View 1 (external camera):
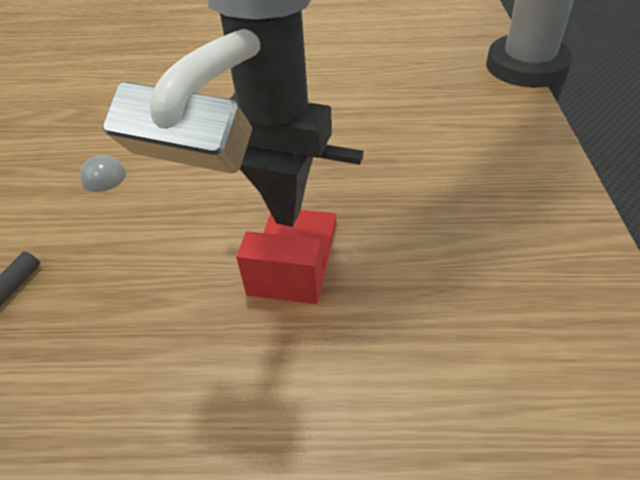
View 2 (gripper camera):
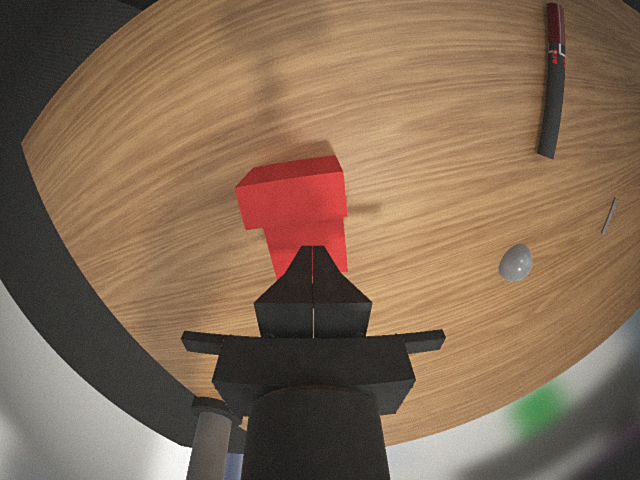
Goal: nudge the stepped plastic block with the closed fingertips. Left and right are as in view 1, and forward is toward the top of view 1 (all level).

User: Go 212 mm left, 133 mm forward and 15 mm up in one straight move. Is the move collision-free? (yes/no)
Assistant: yes
